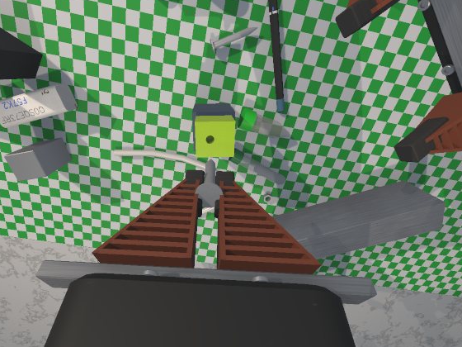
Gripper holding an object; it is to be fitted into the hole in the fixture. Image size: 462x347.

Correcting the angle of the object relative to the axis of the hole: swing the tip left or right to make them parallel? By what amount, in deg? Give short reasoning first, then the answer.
Tip at (210, 159)
30 mm back along its center line: (209, 183)
If it were straight, that would be at (212, 180)
The difference has a component of 2.9 px left
At about 2.11 px/mm, that's 2.9 / 2.11 = 1.4 mm
Its back end leans asin(1.4 / 30) = 3° that way, so its tip points right
Answer: Left, 3°
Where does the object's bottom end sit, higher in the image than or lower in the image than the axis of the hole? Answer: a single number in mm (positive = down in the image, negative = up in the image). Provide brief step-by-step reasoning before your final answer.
Tip at (210, 159), hole at (210, 139)
Gap along the axis ≈ 36.0 mm
Pushed straight in, it lands at (209, 143)
Its miss has a component of 3.3 px down in the image
Scale that way ≈ 1.36 px/mm
Offset = 3.3 / 1.36 = 2.4 mm
Answer: 2.4
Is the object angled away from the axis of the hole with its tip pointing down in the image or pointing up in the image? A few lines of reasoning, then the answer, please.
Tip at (210, 159)
30 mm back along its center line: (209, 183)
If it were straight, that would be at (212, 180)
The difference has a component of 2.6 px down in the image
At about 1.92 px/mm, that's 2.6 / 1.92 = 1.4 mm
Its back end leans asin(1.4 / 30) = 3° that way, so its tip points up in the image
Answer: Up
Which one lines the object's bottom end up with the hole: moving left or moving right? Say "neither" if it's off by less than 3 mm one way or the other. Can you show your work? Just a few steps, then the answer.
Tip at (210, 159), hole at (210, 139)
Gap along the axis ≈ 36.0 mm
Pushed straight in, it lands at (209, 143)
Its miss has a component of 0.6 px left
Scale that way ≈ 1.38 px/mm
Offset = 0.6 / 1.38 = 0.4 mm
Answer: neither
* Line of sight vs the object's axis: 22°
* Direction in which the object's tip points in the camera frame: [0.04, -0.48, 0.88]
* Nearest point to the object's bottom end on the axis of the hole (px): (211, 155)
